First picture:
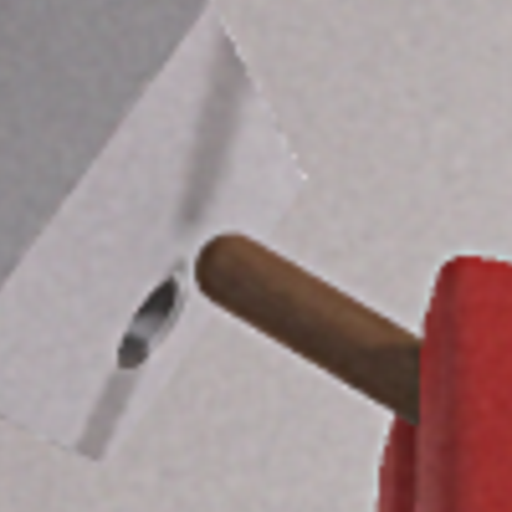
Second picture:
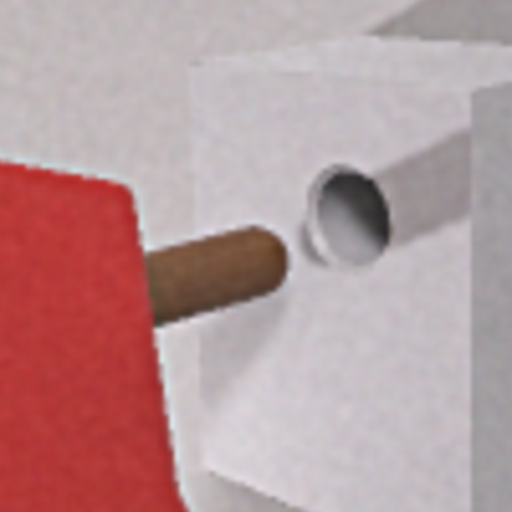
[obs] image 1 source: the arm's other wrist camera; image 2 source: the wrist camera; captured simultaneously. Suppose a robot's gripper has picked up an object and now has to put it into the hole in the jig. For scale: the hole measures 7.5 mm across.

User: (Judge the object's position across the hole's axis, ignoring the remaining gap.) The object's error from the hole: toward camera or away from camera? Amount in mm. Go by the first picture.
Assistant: Toward camera, 3.1 mm.

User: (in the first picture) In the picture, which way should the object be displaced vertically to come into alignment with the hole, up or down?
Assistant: Down

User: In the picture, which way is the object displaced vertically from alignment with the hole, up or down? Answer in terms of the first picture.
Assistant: Up

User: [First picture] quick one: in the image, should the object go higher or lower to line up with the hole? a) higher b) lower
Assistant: b
